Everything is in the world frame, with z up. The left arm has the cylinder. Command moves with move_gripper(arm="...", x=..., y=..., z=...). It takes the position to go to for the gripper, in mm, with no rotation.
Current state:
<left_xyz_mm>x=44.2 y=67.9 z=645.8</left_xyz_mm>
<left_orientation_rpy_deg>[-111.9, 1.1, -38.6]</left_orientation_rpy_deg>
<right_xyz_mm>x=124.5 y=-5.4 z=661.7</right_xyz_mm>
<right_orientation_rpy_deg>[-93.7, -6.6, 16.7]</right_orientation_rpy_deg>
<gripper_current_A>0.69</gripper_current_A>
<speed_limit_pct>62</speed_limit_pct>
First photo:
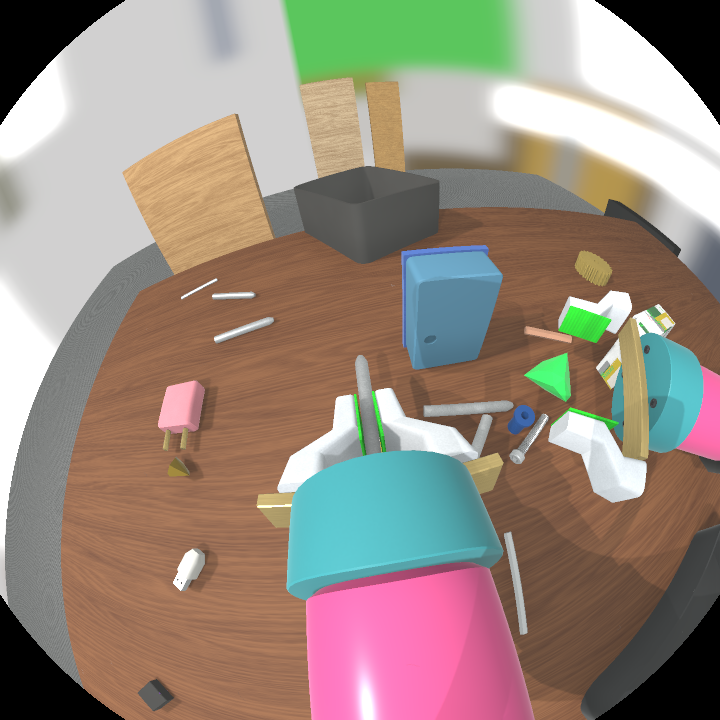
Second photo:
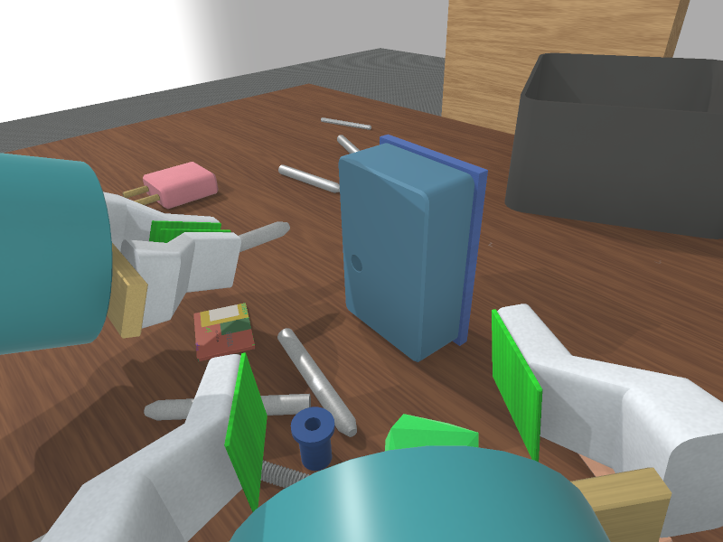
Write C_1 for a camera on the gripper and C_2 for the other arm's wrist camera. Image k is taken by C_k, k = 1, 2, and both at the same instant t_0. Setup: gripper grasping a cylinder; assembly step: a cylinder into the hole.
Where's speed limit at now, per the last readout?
62%
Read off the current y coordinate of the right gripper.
-5.4 mm
